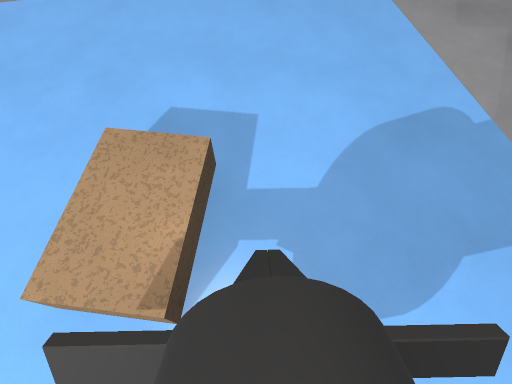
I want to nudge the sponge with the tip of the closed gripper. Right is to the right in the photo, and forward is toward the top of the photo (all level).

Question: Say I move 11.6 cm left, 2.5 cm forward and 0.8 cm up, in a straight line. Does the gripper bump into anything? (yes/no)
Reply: yes

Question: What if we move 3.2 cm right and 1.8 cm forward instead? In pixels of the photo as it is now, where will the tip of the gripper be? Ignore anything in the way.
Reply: (329, 223)
